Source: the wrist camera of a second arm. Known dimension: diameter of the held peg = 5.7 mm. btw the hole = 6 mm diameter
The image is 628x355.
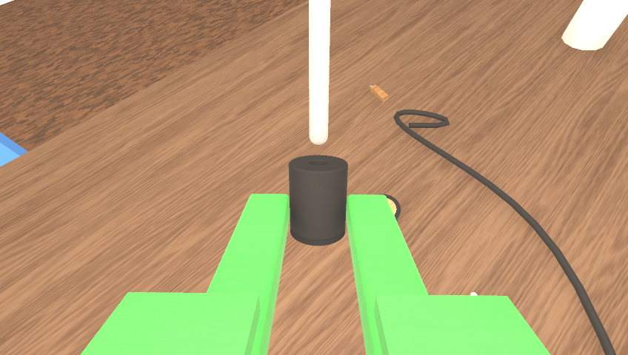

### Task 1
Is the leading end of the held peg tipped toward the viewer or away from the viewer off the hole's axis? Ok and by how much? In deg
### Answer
0°
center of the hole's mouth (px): (318, 162)
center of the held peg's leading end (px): (318, 144)
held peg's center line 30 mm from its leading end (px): (319, 36)
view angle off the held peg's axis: 77°
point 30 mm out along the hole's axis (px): (319, 59)
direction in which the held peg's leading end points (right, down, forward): [-0.01, 0.94, 0.33]
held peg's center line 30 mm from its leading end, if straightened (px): (319, 36)
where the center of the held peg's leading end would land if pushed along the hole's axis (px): (318, 162)
